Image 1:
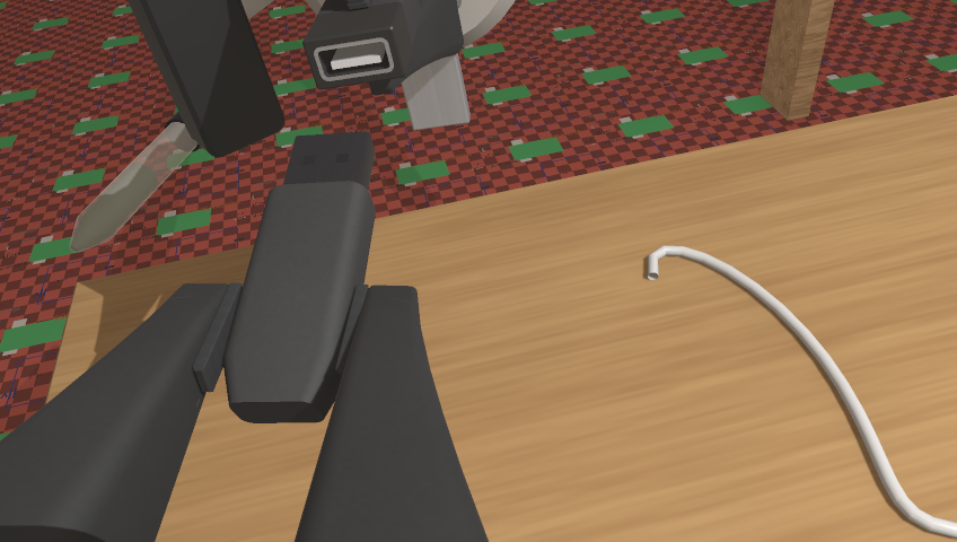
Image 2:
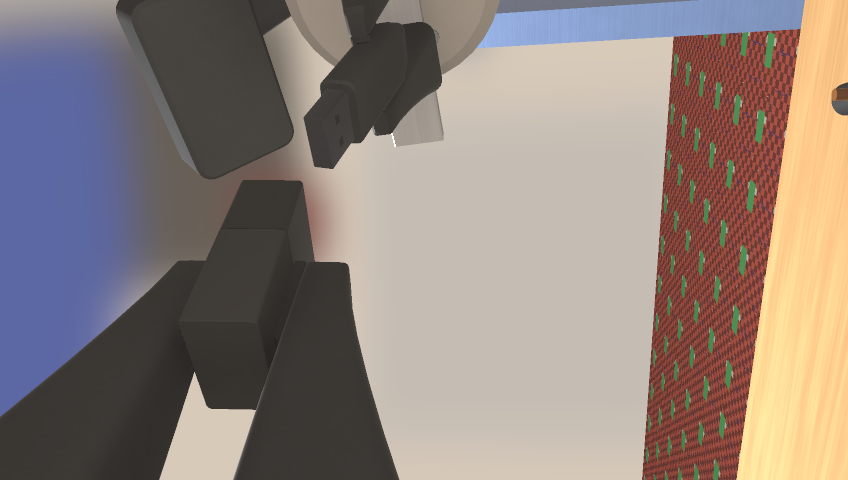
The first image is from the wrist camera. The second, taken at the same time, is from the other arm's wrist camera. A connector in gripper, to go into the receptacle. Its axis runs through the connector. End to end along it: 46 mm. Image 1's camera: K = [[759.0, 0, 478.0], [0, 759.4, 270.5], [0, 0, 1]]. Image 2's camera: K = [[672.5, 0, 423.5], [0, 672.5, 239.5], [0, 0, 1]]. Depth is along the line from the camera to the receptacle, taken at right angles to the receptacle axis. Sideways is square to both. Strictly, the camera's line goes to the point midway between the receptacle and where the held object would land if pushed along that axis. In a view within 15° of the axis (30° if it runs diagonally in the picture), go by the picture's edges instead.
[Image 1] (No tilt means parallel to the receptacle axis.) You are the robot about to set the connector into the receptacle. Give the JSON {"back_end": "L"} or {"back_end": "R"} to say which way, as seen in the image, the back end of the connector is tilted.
{"back_end": "R"}
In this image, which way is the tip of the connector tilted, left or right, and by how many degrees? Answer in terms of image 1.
Left, 6 degrees
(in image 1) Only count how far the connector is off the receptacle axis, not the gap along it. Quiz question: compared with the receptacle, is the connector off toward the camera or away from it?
Away from it
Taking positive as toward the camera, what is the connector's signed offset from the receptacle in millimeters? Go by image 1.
-1 mm
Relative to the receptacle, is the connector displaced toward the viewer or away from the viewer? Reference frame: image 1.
Away from the viewer
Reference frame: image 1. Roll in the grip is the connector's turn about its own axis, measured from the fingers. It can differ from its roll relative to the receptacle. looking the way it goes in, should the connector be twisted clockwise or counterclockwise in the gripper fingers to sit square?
clockwise
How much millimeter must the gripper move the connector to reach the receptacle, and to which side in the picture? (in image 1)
2 mm to the left
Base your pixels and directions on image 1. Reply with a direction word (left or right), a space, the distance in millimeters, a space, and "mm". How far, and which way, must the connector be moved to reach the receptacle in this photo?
left 2 mm
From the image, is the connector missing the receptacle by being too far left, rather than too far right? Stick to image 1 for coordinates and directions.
No
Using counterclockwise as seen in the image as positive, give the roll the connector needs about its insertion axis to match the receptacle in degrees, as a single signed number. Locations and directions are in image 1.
3
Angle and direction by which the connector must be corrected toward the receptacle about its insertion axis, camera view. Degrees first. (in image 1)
3° counterclockwise
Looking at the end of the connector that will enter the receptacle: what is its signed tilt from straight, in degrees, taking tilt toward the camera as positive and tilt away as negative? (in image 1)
15°
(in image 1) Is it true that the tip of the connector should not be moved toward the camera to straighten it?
Yes
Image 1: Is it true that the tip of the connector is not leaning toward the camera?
No
